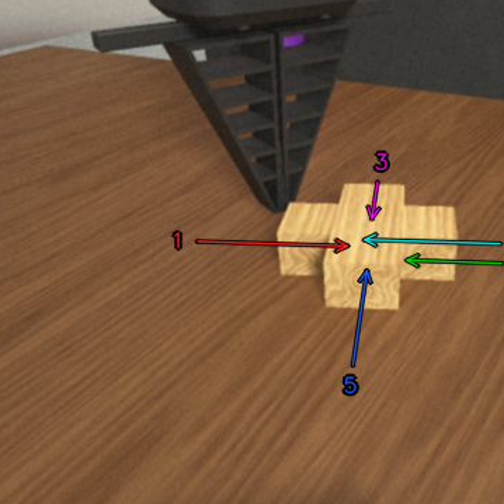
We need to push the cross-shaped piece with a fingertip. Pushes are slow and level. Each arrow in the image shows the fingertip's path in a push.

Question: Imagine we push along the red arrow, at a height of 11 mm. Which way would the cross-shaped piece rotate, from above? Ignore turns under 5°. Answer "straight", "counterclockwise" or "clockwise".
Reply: counterclockwise
